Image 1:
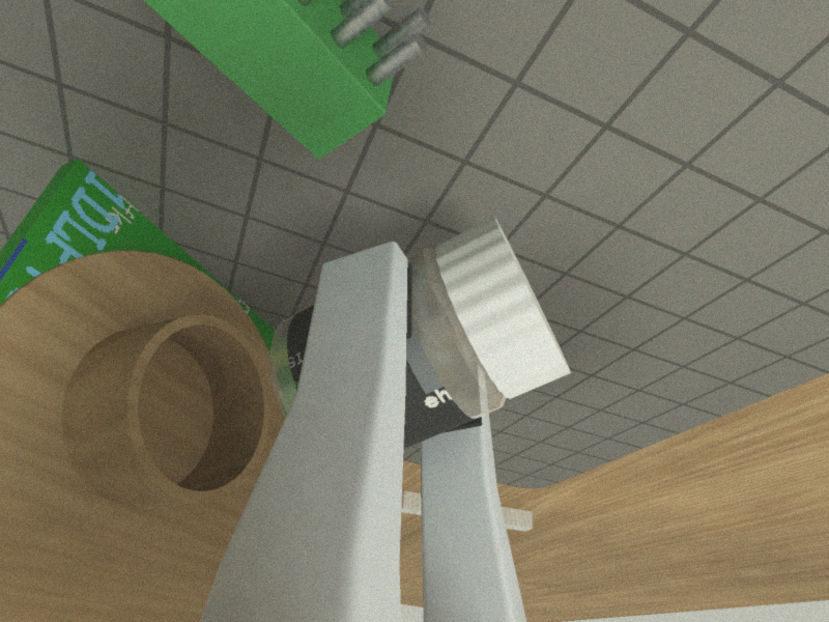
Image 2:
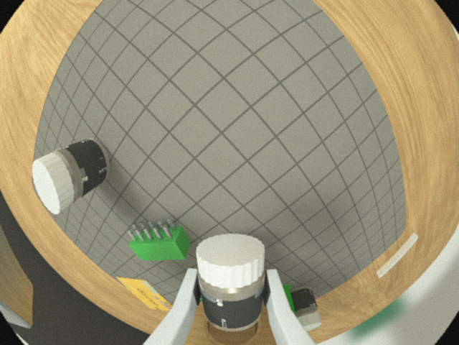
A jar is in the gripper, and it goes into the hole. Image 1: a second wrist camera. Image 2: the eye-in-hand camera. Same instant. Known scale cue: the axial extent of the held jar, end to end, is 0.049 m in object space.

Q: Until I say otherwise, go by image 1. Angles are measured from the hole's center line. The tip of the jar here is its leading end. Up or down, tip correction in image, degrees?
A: Up 16°

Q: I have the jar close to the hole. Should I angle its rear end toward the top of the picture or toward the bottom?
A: Bottom

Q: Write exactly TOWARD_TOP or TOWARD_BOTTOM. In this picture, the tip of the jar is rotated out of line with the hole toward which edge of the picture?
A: TOWARD_BOTTOM

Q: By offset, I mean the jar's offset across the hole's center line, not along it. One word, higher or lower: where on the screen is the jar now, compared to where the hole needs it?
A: lower

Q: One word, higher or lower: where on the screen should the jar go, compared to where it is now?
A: higher

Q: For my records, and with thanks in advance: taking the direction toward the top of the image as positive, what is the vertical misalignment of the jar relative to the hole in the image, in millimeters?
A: -0.8 mm

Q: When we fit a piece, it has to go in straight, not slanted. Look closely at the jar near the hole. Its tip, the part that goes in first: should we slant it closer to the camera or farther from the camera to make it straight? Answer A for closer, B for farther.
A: B
